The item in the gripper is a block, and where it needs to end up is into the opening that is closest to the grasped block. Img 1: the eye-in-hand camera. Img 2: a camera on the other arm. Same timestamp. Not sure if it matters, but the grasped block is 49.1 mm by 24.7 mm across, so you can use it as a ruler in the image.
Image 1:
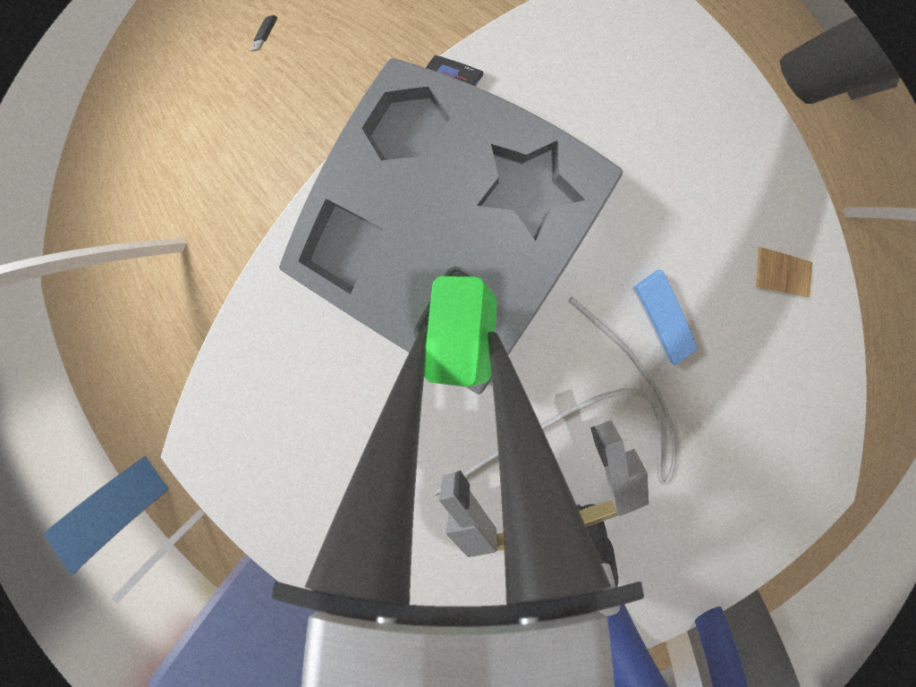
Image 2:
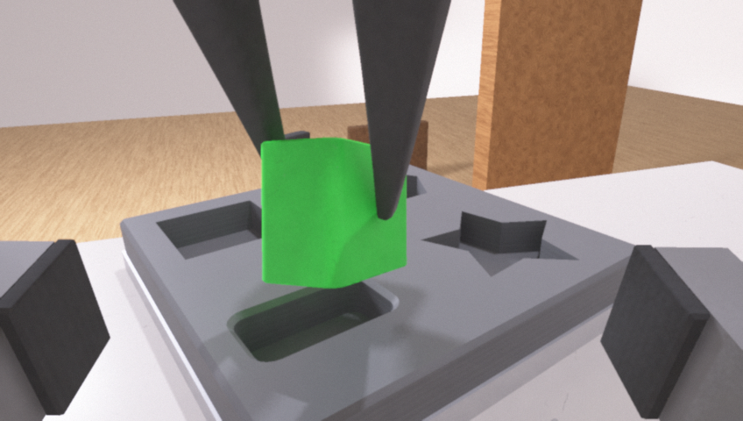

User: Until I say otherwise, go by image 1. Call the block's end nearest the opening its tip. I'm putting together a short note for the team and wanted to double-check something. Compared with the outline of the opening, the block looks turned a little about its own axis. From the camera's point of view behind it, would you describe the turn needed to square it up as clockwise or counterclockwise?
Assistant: Clockwise

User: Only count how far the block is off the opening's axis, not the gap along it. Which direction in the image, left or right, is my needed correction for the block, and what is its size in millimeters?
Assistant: Left, 15 mm

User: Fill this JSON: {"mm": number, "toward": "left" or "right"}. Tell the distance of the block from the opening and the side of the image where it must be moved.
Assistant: {"mm": 15, "toward": "left"}

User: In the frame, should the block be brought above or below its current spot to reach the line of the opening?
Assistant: Above

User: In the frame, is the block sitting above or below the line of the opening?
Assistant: Below

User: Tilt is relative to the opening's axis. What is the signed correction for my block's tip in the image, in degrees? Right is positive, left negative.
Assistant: -8°

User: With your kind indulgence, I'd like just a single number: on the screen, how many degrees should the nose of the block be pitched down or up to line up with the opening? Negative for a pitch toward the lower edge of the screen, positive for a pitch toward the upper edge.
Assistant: +19°
